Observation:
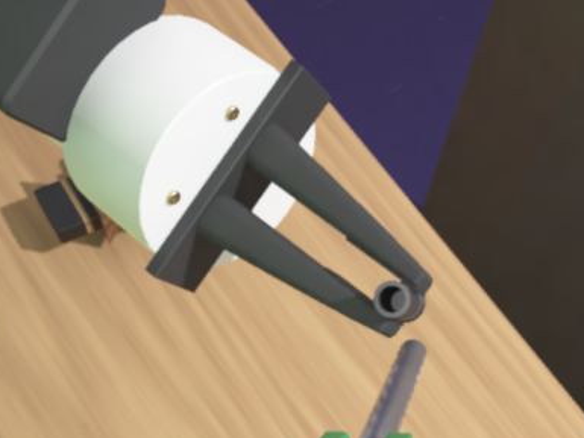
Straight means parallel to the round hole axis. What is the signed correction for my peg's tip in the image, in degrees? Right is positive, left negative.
-2.9°
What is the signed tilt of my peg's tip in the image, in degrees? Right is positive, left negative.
2.9°
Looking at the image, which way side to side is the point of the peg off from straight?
Right
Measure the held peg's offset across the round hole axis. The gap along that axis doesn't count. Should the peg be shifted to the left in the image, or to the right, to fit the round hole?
It should be shifted to the left.
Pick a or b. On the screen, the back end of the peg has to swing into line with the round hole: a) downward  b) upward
b
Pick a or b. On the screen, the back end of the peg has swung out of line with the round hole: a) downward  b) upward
a
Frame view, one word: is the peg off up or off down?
down
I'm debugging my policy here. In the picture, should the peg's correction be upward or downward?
Upward
